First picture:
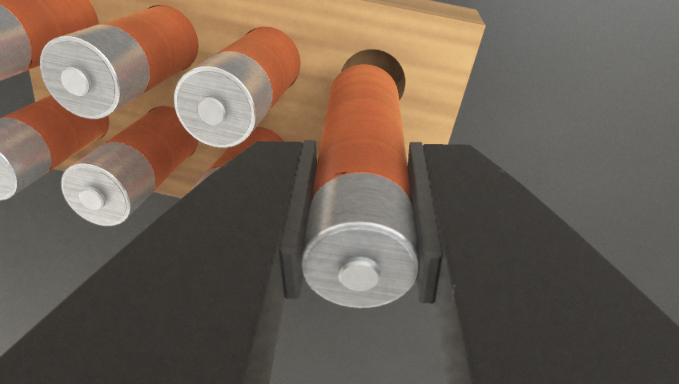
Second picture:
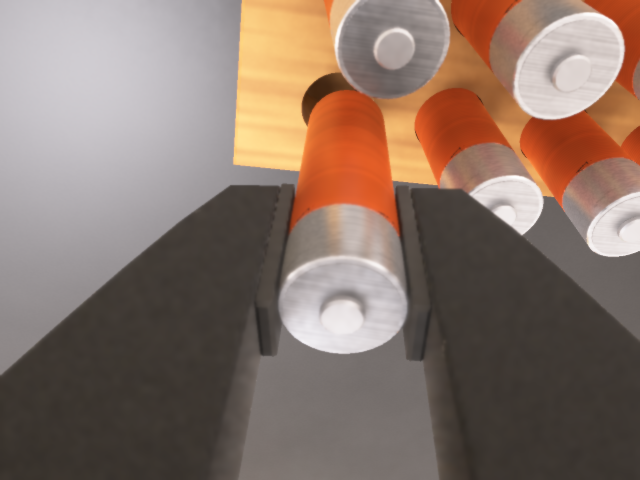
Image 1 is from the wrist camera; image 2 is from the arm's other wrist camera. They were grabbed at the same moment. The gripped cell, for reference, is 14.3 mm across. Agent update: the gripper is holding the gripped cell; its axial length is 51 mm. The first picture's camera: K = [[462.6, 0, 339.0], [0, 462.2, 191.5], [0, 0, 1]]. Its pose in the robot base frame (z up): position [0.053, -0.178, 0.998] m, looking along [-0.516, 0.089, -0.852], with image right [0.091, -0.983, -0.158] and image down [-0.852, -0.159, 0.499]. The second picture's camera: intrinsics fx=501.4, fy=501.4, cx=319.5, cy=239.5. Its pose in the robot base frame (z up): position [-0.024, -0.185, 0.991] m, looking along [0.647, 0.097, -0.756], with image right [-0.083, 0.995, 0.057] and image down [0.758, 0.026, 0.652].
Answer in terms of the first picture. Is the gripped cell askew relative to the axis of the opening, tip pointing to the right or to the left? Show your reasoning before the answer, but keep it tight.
Tip at (363,97)
50 mm back along its center line: (359,270)
If it were straight, that would be at (314,237)
The difference has a component of 54.6 px to the right
At about 8.51 px/mm, that's 54.6 / 8.51 = 6.4 mm
Its back end leans asin(6.4 / 50) = 7° that way, so its tip points to the left
Answer: Left
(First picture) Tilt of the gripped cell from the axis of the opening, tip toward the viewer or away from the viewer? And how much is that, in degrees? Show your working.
Tip at (363,97)
50 mm back along its center line: (359,270)
If it were straight, that would be at (314,237)
The difference has a component of 18.9 px away from the viewer
At about 6.68 px/mm, that's 18.9 / 6.68 = 2.8 mm
Its back end leans asin(2.8 / 50) = 3° that way, so its tip points toward the viewer
Answer: 3° toward
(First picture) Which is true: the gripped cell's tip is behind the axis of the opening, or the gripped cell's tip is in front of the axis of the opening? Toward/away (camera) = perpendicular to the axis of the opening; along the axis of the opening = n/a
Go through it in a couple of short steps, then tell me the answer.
The first picture: tip at (363,97), opening at (372,82)
The second picture: tip at (346,126), opening at (337,107)
Let g be the gap along the axis, d the offset away from the first picture's camera, and s the offset to the right in the first picture
s ≈ -0.7 mm
In the first picture it looks 3.3 mm out along the axis: 0.3 g + 0.95 d + 0.01 s = 3.3
In the second picture it looks 3.7 mm out along the axis: 0.45 g - 0.8 d - 0.41 s = 3.7
Solving: g = 8.8 mm, d = 0.7 mm
Answer: Behind
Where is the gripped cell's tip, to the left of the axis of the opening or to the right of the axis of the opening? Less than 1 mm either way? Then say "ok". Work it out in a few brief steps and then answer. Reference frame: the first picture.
Tip at (363,97), opening at (372,82)
Gap along the axis ≈ 8.7 mm
Pushed straight in, it lands at (368,84)
Its miss has a component of 3.3 px to the left
Scale that way ≈ 4.48 px/mm
Offset = 3.3 / 4.48 = 0.7 mm
Answer: ok
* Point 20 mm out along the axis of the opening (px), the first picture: (361,114)
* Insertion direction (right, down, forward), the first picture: [0.16, -0.50, 0.85]
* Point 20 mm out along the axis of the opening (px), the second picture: (347,160)
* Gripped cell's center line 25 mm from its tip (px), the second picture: (344,193)
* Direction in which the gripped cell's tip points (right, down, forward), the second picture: [0.05, -0.58, 0.81]
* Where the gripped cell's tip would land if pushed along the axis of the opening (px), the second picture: (342,105)
